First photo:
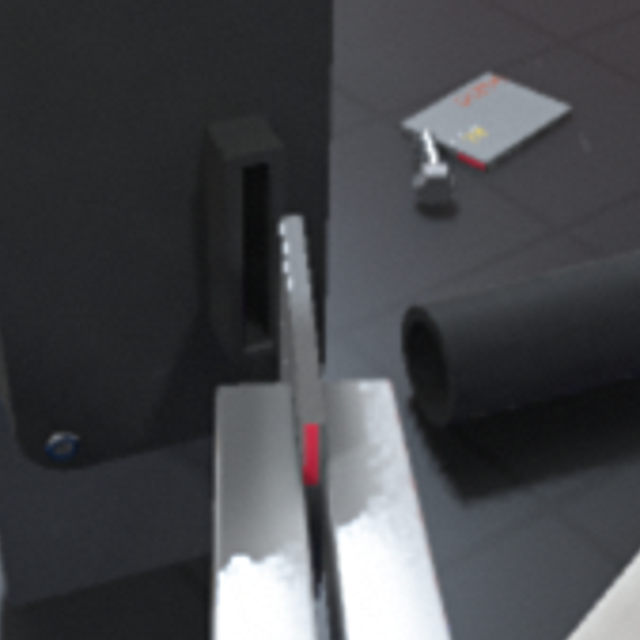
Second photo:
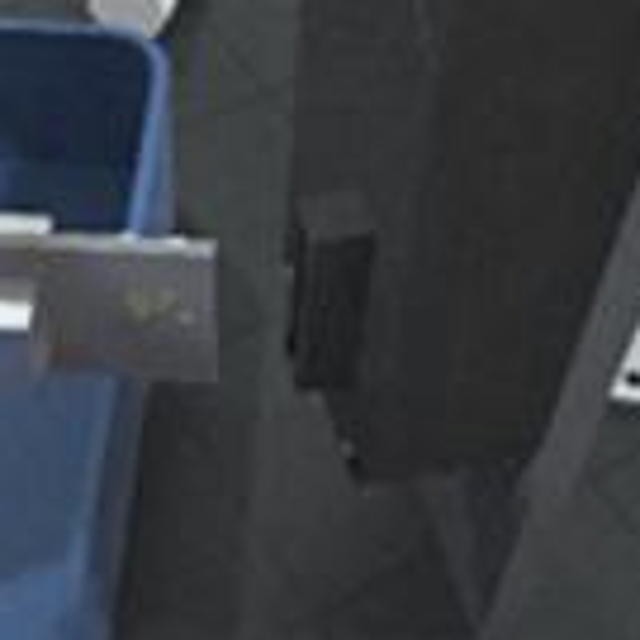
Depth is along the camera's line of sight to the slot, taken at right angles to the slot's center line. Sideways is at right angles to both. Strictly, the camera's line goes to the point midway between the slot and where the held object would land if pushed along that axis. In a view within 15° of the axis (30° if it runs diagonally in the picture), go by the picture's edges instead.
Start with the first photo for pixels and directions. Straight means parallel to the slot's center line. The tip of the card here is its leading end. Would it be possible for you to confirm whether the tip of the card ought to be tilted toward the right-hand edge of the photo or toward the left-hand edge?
It ought to be tilted toward the left-hand edge.

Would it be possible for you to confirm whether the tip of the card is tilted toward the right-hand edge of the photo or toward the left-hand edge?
It is tilted toward the right-hand edge.
